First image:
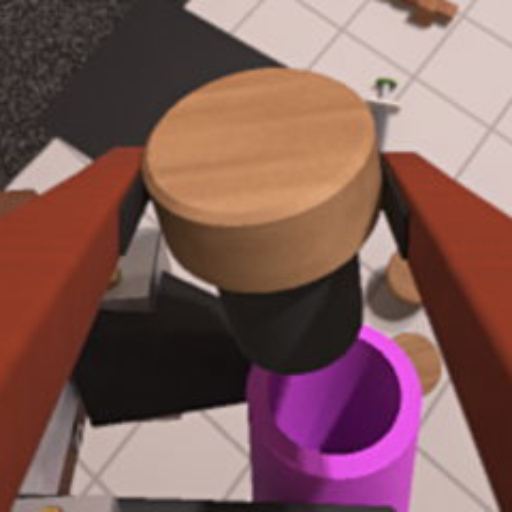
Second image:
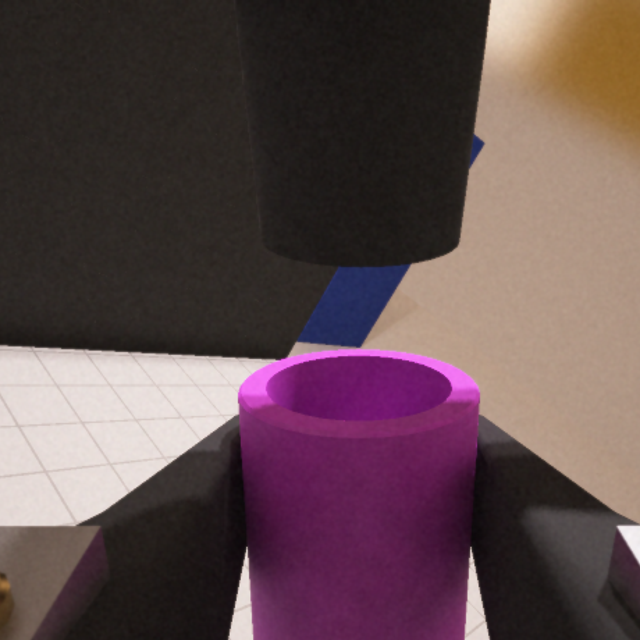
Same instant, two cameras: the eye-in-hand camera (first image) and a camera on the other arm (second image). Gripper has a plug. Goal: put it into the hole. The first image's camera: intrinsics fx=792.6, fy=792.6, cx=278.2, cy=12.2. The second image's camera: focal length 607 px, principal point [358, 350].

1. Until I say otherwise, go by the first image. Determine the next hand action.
Swing the plug's back end 9° right, pivoting on its leading end. Shift the plug 5.6 mm right. Then slide it straight in.
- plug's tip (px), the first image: [298, 315]
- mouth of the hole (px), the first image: [333, 389]
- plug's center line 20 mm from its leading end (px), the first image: [275, 219]
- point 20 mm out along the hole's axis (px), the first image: [336, 304]
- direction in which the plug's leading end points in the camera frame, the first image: [0.17, 0.85, 0.50]
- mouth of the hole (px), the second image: [358, 383]
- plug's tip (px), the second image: [360, 236]
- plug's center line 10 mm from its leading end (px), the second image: [361, 130]
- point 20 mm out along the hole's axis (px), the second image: [358, 209]
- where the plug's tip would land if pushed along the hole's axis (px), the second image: [360, 401]
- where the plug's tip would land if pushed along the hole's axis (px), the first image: [298, 390]
